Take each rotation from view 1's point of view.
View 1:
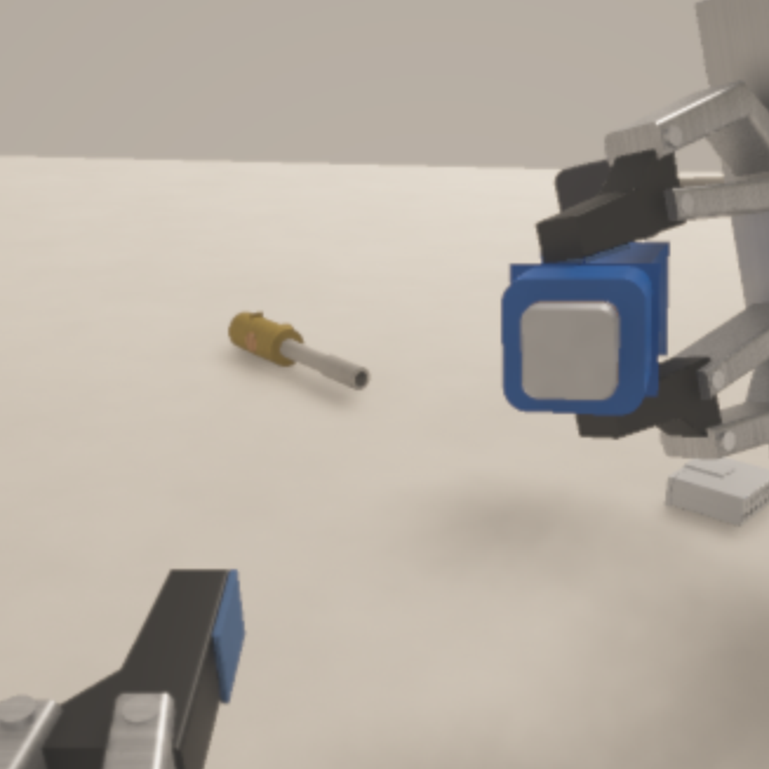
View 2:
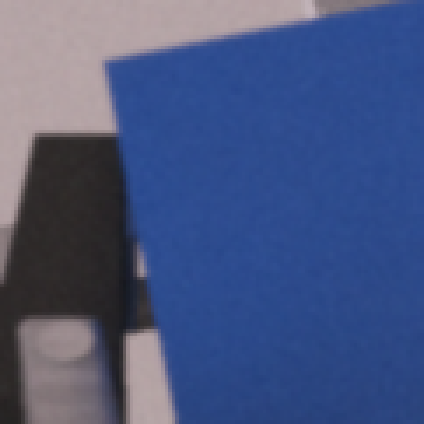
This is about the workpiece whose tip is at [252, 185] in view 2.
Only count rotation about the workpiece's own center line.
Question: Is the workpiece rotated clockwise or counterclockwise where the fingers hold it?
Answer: clockwise
